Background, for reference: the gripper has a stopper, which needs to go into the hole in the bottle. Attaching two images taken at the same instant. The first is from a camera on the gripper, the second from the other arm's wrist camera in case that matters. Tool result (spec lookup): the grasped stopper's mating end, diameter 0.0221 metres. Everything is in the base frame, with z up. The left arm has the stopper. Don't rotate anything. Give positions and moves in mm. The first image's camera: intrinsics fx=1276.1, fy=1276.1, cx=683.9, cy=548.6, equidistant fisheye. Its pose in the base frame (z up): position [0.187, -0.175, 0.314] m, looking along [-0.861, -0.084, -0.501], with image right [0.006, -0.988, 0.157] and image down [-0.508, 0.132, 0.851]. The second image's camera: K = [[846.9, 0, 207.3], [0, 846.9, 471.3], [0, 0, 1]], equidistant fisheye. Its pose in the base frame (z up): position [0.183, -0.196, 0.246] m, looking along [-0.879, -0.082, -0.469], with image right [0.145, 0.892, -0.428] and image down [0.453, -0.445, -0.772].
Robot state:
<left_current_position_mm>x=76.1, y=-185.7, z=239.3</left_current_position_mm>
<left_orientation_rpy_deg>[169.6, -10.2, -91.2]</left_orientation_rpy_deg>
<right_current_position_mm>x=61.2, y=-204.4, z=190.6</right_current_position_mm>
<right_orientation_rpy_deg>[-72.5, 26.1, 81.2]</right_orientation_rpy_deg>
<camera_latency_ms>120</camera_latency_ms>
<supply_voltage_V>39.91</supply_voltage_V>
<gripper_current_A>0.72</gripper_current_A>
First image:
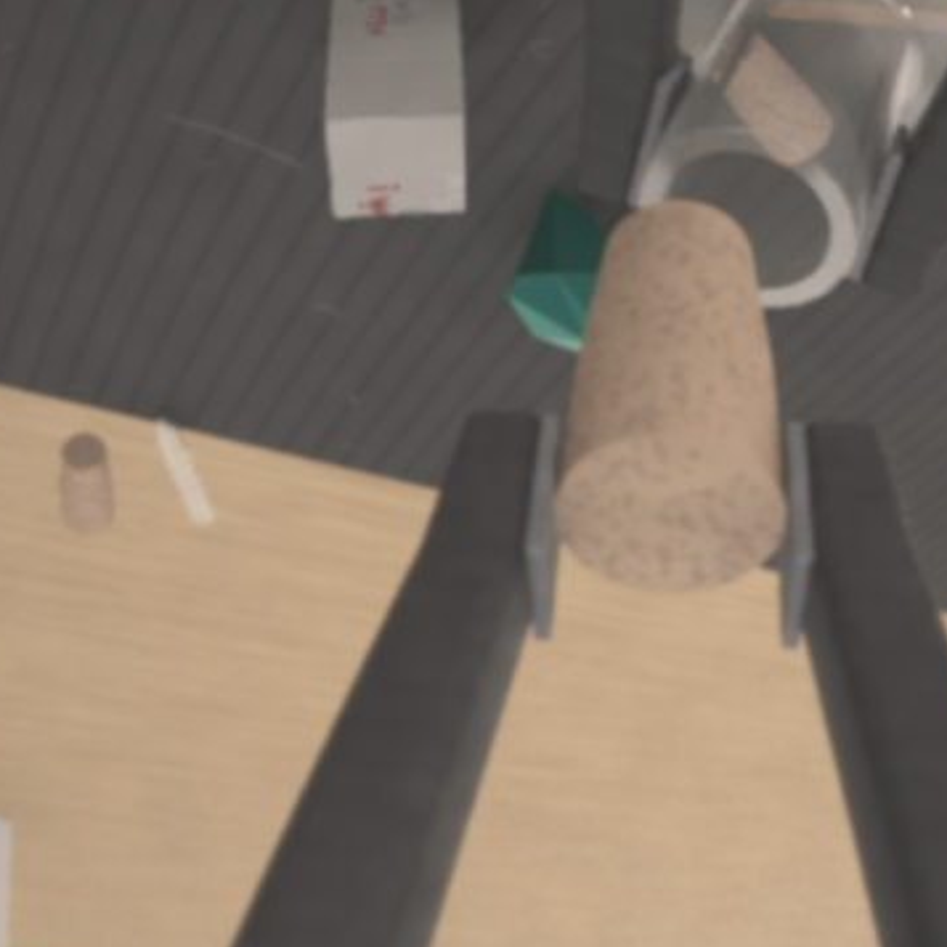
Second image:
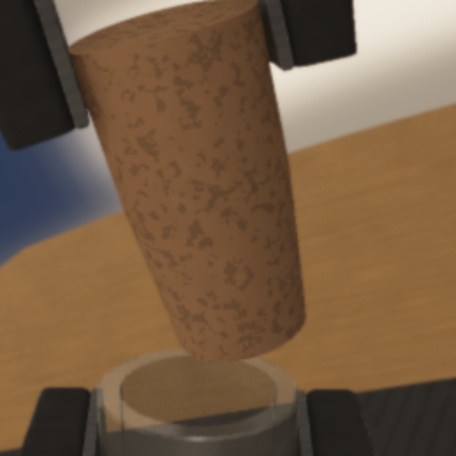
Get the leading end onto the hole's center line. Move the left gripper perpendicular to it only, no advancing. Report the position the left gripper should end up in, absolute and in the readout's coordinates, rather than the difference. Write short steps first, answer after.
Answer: Now at x=76.1, y=-185.7, z=239.3
Move by x=0.5, y=-5.6, z=2.6
x: 76.1 + 0.5 = 76.6
y: -185.7 - 5.6 = -191.3
z: 239.3 + 2.6 = 241.9
=> x=76.6, y=-191.3, z=241.9
